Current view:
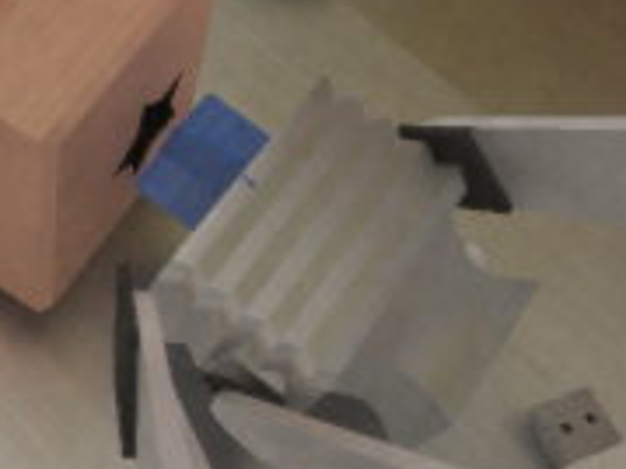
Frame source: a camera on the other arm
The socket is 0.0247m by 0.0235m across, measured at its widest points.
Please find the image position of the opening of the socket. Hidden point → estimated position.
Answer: (150, 129)

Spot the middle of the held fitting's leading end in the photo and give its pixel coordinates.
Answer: (168, 143)

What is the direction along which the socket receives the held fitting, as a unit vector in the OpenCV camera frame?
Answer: [-0.81, -0.51, 0.28]

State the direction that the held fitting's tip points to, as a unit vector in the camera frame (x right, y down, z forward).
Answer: [-0.77, -0.61, 0.16]

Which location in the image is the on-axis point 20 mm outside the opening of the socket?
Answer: (245, 183)

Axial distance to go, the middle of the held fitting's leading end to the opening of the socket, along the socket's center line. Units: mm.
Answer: 3.8 mm

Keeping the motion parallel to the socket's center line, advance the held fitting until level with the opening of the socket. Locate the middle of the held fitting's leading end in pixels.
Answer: (151, 133)

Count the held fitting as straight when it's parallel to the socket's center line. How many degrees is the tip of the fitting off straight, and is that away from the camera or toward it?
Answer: 6°, toward the camera

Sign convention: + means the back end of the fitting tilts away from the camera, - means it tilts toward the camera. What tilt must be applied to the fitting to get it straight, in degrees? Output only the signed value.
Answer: -6

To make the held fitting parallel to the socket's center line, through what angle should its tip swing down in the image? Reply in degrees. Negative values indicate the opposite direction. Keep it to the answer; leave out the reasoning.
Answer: 7

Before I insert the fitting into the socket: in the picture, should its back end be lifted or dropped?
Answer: Lifted

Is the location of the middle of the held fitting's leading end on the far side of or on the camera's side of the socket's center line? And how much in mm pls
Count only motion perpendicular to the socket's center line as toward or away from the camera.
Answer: Can't tell exactly from this view: probably between 2.0 mm to the camera's side and 10.0 mm to the far side. I'd look again from closer, or from another side.

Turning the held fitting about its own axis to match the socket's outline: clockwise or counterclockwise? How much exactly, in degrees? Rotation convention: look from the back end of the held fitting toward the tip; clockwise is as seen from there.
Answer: counterclockwise, 4 degrees

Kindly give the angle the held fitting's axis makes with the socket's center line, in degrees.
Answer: 10 degrees
